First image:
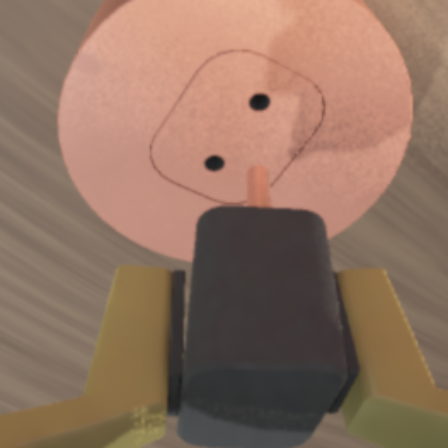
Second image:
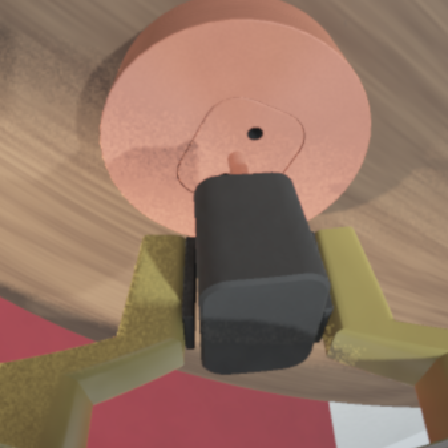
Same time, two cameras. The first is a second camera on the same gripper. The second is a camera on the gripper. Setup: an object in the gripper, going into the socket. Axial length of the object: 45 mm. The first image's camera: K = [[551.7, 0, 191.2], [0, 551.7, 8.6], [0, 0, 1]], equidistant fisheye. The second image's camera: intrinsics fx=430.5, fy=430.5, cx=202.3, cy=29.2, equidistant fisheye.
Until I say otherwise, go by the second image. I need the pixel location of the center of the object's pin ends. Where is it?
[235, 187]
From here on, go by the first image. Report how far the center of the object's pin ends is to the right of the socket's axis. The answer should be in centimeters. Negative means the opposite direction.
0.1
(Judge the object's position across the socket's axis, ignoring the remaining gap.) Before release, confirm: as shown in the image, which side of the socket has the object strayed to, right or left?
Right
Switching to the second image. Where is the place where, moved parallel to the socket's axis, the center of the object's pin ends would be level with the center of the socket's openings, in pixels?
[231, 144]
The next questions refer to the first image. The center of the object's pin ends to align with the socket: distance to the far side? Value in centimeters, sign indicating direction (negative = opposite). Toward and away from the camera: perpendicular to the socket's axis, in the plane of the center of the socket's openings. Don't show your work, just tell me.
-0.5
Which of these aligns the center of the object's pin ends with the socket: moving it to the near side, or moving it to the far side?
near side
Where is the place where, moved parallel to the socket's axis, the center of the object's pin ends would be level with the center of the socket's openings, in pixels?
[244, 152]
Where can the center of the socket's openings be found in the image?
[236, 134]
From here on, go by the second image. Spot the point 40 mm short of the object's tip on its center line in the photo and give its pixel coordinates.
[257, 313]
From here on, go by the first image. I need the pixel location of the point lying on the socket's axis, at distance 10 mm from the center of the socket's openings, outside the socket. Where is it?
[239, 160]
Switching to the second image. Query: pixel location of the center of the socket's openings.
[239, 157]
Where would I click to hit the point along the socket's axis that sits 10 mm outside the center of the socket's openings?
[242, 178]
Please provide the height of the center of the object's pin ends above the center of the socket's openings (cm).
1.9 cm
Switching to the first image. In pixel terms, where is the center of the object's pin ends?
[251, 206]
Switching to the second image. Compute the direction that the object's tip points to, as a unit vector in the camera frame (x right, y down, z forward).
[-0.04, -0.29, 0.96]
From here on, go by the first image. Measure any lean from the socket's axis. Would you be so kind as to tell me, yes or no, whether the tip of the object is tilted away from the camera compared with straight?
No
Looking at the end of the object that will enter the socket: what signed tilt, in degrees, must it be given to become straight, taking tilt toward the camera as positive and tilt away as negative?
-3°
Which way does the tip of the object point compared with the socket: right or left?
Right
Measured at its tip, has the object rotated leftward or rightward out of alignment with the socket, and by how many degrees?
Rightward, 4°
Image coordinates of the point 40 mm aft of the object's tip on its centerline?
[254, 386]
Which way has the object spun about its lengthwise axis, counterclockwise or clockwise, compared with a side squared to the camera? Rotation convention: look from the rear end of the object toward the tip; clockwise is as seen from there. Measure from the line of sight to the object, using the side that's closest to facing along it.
clockwise
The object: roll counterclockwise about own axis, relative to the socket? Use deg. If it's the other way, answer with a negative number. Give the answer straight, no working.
26
